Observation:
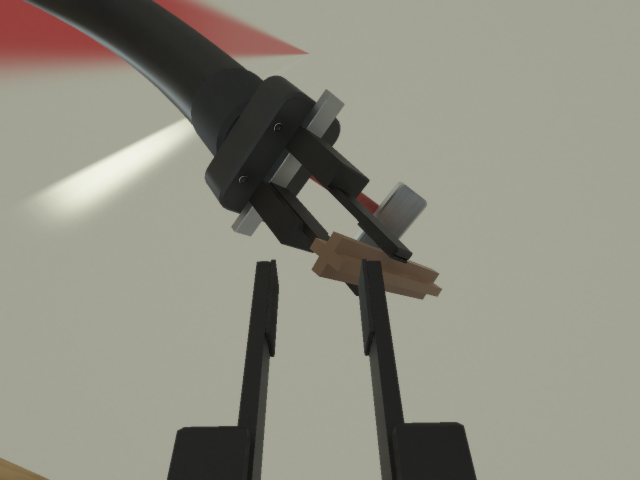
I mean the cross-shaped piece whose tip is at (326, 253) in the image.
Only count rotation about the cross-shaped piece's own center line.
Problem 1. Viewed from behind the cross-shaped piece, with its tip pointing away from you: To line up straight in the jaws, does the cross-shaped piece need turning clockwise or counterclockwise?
Counterclockwise

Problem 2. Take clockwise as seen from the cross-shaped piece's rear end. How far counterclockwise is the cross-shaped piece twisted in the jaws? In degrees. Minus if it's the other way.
-10.0

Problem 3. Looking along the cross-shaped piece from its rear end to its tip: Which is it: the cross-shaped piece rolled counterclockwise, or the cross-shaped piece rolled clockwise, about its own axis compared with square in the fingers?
Clockwise

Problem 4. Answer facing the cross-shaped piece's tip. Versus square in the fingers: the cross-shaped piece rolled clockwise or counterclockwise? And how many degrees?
Counterclockwise, 10.0°
